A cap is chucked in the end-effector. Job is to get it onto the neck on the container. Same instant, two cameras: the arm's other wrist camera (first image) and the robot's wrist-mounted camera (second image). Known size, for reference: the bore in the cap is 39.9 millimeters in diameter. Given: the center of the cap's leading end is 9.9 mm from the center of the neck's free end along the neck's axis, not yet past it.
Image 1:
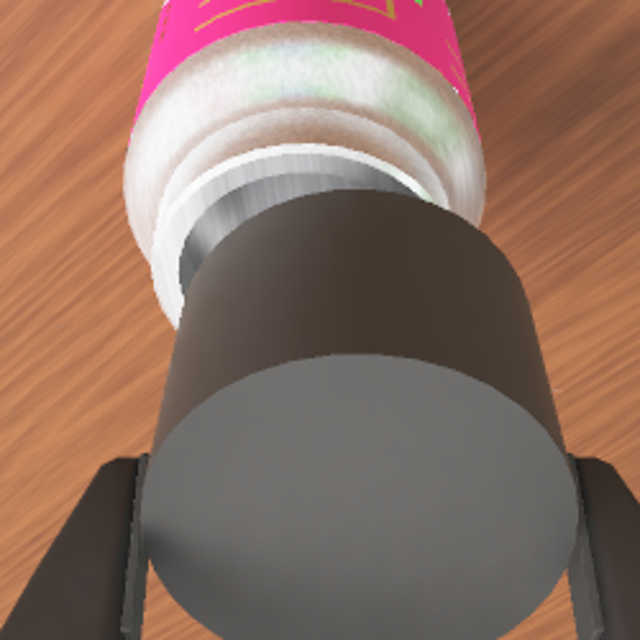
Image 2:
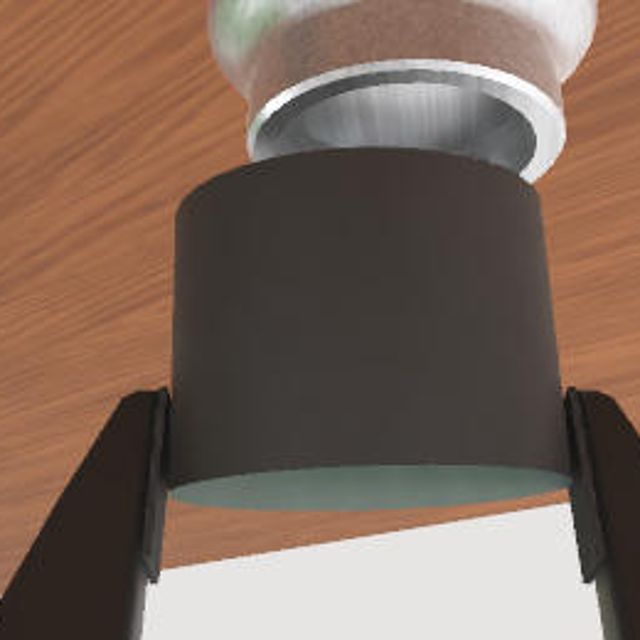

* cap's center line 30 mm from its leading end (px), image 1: [357, 523]
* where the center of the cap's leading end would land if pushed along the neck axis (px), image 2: [356, 145]
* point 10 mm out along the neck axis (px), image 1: [304, 329]
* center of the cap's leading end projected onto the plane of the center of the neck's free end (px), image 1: [352, 290]
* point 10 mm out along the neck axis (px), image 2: [408, 227]

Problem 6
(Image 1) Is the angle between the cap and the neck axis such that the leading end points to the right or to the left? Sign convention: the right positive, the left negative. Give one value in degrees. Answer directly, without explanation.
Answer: 1.4
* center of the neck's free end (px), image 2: [405, 153]

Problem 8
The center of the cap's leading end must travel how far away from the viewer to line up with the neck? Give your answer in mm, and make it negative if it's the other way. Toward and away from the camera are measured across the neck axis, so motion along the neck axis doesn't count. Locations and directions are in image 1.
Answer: -2.2

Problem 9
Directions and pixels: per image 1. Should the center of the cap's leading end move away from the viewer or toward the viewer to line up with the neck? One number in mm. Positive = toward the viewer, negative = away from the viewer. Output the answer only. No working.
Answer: 2.2
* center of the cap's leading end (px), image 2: [357, 218]

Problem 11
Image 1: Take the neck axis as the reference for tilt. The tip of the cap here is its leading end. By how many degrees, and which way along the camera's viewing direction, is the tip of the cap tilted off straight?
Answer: 5.7° away from the camera

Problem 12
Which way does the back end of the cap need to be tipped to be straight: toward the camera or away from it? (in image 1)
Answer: The back end needs to be tipped away from the camera.
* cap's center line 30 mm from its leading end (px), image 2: [368, 483]
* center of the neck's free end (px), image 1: [304, 277]
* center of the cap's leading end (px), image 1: [355, 342]

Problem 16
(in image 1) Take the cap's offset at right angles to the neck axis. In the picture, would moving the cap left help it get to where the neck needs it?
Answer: Yes

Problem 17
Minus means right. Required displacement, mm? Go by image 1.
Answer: 6.0 mm
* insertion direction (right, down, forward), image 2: [0.00, -0.88, 0.47]

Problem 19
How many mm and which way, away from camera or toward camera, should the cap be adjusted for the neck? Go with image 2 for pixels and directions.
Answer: 2.5 mm away from the camera.

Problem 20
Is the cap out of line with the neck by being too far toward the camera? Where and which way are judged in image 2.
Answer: Yes
